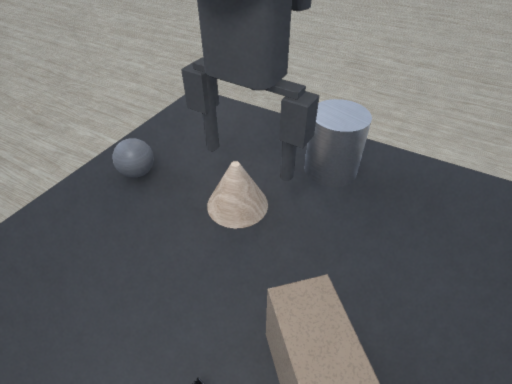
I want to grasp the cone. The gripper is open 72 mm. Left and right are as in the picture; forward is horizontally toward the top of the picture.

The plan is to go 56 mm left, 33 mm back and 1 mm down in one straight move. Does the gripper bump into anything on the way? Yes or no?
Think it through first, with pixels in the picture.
Path of the gripper's tip: [248, 162] to [185, 186]
Height above the table: 50 mm to 49 mm
Nothing is in the way.
Answer: No
